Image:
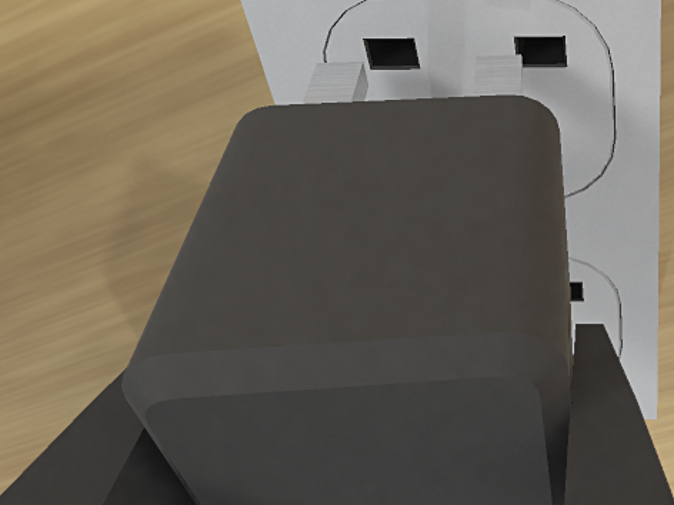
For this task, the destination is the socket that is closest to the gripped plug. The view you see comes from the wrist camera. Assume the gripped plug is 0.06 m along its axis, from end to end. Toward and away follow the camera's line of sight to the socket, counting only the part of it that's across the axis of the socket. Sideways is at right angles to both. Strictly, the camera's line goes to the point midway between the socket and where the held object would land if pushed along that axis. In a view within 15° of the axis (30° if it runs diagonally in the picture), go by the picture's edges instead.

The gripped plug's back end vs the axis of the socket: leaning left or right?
Right
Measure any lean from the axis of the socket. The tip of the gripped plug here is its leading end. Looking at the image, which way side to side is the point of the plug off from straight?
Left
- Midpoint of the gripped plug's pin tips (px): (432, 123)
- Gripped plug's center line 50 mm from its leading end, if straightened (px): (346, 392)
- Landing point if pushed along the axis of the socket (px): (438, 104)
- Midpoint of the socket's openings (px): (474, 107)
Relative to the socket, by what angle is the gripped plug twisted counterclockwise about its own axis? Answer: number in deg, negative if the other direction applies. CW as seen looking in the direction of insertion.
-1
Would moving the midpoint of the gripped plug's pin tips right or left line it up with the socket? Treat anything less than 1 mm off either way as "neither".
Right
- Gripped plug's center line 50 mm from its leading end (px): (389, 403)
